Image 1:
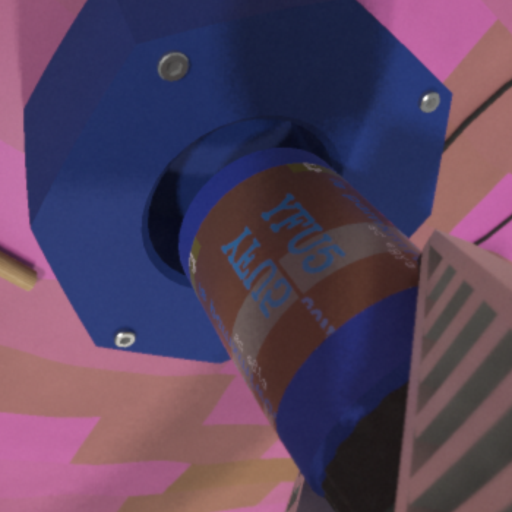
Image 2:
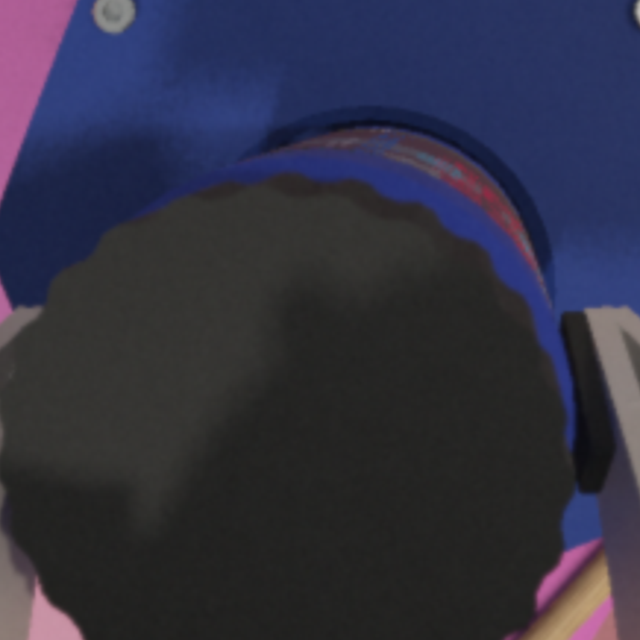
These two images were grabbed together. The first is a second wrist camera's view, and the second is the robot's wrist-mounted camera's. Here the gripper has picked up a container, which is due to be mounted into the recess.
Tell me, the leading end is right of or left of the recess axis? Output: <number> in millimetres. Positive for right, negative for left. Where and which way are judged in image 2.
+0.9
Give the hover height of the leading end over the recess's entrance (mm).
4.2 mm
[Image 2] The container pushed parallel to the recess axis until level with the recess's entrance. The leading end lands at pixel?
[375, 278]
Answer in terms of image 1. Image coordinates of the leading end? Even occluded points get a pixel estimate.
[261, 225]
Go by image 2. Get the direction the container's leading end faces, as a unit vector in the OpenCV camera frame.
[0.14, -0.04, 0.99]
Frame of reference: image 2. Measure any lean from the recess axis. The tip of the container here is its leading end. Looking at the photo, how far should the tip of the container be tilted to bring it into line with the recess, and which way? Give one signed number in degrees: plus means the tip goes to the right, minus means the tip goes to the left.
-6°
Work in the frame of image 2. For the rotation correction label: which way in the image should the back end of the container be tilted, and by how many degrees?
Right, 6°
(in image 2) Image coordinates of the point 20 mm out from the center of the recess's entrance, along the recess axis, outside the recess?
[371, 325]
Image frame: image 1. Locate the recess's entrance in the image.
[247, 211]
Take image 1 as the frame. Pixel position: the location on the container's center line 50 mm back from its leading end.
[375, 369]
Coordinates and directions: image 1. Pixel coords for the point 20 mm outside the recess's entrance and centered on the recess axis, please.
[280, 266]
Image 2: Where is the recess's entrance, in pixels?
[369, 294]
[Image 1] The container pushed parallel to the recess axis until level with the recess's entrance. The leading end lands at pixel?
[255, 214]
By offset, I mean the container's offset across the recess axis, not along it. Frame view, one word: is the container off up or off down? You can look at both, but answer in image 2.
up
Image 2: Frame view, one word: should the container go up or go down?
down
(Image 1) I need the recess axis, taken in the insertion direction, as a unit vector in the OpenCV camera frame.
[-0.52, -0.65, 0.55]
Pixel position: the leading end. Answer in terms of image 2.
[376, 284]
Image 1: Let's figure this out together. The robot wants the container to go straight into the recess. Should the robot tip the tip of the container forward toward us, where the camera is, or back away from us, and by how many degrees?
Forward toward us, 5 degrees.
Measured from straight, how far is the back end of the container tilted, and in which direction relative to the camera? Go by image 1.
5°, toward the camera
